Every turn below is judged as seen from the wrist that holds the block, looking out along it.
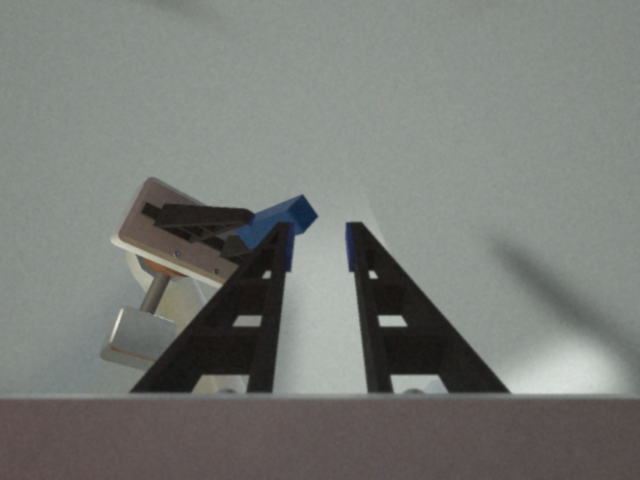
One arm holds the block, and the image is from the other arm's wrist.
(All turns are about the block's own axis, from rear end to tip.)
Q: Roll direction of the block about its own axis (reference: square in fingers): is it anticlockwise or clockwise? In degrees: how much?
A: 25° anticlockwise
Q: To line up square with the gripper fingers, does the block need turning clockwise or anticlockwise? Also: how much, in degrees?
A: 25° clockwise
